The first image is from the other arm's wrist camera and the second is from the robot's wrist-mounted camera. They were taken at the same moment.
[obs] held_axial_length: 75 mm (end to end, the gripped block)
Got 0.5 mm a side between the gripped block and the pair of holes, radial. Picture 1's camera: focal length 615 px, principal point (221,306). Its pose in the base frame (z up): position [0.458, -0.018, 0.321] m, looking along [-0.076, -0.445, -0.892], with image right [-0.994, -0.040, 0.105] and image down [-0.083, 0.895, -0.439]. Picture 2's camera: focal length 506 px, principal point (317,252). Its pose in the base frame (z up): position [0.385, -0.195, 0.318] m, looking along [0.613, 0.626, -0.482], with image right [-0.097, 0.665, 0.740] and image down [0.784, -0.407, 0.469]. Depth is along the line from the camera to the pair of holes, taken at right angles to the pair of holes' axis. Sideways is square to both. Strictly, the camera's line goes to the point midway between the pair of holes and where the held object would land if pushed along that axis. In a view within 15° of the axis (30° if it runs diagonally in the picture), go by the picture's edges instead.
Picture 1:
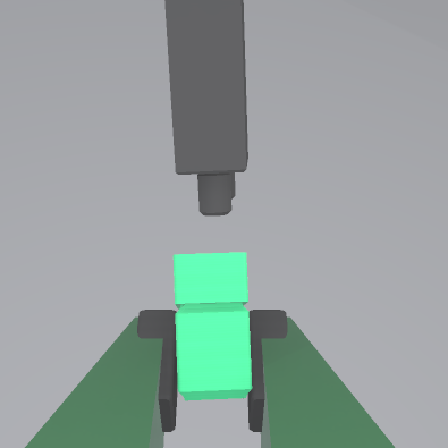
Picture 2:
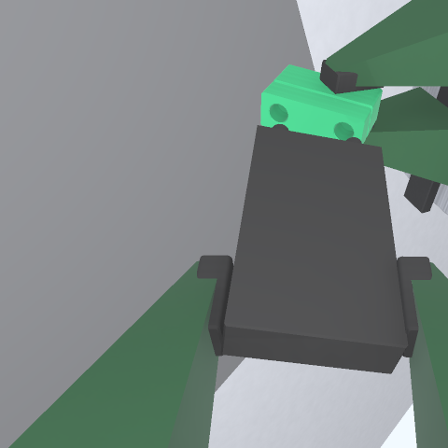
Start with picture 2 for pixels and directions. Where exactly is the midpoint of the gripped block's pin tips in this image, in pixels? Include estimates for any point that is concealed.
(317,137)

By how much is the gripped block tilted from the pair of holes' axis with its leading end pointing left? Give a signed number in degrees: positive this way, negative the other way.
18

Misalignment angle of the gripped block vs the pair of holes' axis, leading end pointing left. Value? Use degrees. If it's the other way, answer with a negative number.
18

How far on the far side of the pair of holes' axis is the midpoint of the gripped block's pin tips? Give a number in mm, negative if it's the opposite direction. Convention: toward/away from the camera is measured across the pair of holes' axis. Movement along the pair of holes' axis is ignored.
-4

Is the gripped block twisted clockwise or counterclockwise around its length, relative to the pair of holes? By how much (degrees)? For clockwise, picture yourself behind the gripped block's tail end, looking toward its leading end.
6° clockwise

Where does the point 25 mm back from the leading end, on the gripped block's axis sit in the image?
(316,190)

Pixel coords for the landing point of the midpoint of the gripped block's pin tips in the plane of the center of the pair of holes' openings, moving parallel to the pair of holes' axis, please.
(327,121)

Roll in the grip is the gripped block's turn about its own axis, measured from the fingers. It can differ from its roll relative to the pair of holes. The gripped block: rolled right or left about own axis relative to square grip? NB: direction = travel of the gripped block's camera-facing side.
Right

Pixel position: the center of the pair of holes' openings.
(310,122)

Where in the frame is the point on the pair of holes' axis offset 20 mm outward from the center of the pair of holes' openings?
(287,154)

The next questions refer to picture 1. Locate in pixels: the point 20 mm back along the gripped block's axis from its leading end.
(214,91)

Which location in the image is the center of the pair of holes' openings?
(208,265)

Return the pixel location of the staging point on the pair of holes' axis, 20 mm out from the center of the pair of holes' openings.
(204,163)

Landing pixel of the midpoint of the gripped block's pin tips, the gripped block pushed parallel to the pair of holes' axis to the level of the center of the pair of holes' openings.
(221,261)

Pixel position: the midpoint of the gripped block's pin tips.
(219,206)

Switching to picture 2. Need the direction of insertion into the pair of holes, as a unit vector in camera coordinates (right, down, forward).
[0.33, -0.65, 0.69]

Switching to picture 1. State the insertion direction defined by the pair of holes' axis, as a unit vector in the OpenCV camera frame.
[0.04, 1.00, -0.05]

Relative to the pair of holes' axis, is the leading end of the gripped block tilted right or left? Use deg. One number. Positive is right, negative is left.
0

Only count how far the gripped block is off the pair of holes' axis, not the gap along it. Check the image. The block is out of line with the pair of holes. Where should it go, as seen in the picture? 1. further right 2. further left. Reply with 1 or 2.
2

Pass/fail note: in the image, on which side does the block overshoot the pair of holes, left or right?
Right
